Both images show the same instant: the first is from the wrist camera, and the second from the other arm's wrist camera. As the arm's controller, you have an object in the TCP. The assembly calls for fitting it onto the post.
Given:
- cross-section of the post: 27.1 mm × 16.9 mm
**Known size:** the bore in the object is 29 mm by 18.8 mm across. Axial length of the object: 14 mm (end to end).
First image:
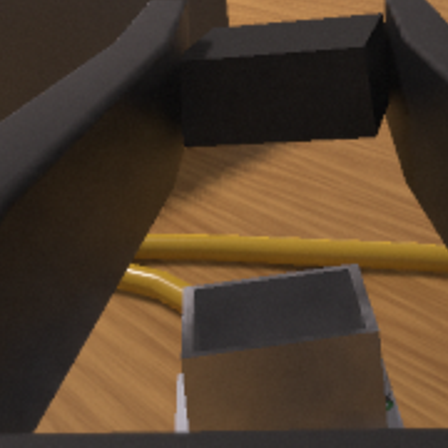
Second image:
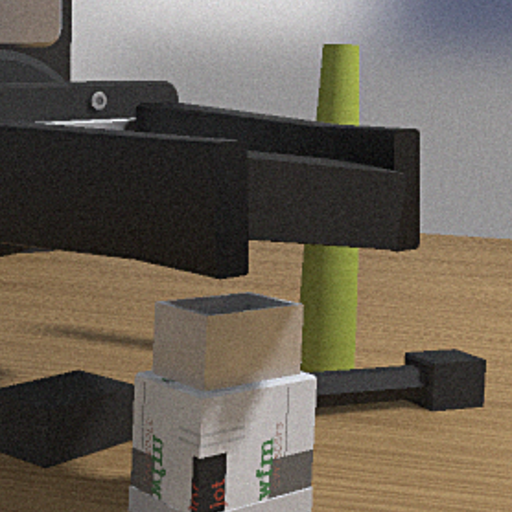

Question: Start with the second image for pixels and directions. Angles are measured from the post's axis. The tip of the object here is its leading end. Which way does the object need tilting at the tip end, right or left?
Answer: Right

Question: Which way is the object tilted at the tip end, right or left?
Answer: Left

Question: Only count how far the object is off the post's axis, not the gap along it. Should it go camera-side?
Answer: No.

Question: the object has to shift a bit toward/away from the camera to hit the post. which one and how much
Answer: away, 22.3 mm

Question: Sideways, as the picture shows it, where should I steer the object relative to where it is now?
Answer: Further left

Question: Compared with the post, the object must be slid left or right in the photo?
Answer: Left

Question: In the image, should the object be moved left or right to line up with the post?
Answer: Left
